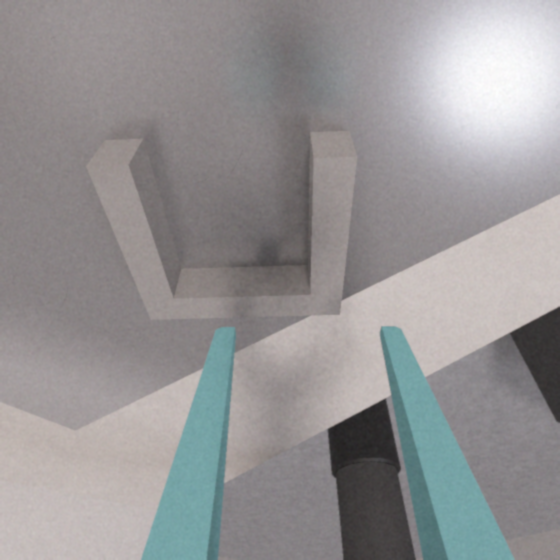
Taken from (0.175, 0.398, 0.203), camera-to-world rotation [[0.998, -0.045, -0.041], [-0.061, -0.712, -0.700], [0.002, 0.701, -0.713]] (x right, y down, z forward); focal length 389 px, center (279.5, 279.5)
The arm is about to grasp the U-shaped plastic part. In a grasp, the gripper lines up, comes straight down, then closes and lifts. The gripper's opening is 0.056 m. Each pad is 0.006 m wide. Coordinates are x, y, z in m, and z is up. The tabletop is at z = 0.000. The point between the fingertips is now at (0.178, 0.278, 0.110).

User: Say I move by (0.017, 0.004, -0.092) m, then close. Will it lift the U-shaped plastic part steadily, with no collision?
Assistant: Yes.

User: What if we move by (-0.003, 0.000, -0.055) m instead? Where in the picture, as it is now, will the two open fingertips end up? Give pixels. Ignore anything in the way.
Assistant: (238, 241) and (352, 240)

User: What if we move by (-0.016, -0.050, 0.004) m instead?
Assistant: (216, 404) and (335, 403)

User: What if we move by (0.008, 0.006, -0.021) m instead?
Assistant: (255, 279) and (391, 278)

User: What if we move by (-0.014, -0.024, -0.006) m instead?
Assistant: (213, 353) and (339, 352)
